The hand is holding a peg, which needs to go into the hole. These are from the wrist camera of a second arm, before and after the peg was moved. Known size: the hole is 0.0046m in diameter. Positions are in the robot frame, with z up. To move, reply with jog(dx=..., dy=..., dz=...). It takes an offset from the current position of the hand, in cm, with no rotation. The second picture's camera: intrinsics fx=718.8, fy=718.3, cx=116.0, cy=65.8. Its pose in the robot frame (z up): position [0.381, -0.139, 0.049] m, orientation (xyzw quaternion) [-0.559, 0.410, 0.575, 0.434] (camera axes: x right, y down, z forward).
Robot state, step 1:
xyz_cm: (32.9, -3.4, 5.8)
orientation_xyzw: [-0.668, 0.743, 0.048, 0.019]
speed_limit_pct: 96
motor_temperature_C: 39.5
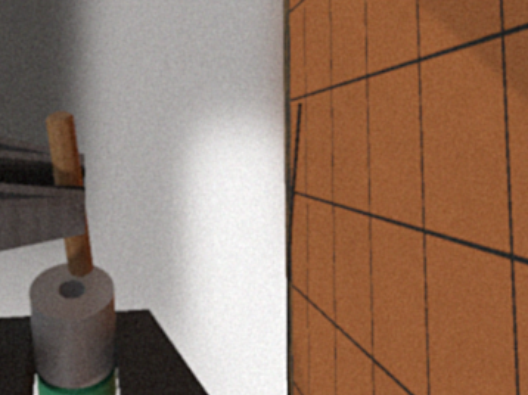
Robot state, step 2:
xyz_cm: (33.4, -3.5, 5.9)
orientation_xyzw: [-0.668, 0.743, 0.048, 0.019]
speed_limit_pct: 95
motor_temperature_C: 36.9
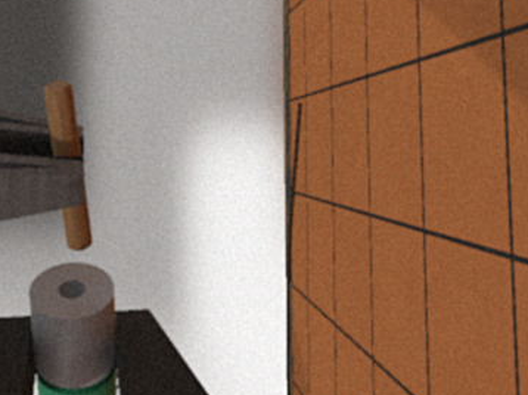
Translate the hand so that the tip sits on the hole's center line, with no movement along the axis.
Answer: jog(dx=0.0, dy=-0.3, dz=0.1)
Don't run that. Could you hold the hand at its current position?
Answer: jog(dx=0.0, dy=0.0, dz=0.0)
